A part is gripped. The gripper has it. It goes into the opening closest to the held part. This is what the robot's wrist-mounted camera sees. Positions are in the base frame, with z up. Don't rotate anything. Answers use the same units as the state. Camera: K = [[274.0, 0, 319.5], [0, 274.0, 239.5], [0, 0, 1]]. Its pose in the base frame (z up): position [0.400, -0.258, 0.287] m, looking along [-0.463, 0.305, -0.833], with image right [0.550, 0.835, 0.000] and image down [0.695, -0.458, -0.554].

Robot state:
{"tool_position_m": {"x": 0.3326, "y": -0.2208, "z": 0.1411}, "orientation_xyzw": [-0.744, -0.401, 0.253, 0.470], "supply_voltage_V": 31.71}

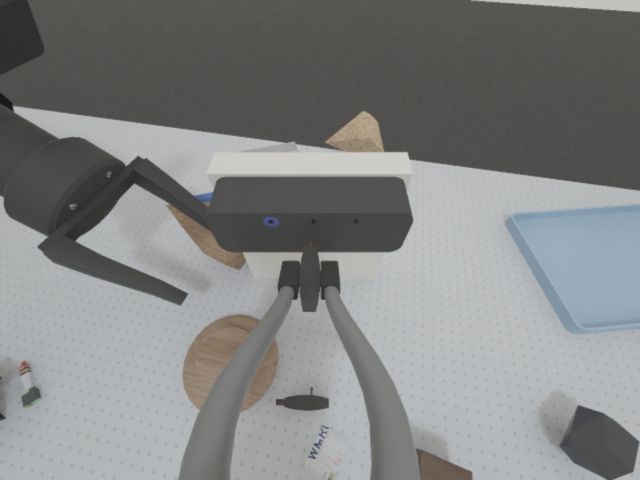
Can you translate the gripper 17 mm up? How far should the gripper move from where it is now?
{"x": 0.0000, "y": 0.0000, "z": 0.0170}

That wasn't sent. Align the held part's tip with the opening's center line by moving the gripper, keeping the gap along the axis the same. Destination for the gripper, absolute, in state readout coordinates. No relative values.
{"x": 0.3336, "y": -0.2193, "z": 0.1464}

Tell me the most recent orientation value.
[-0.744, -0.401, 0.253, 0.470]
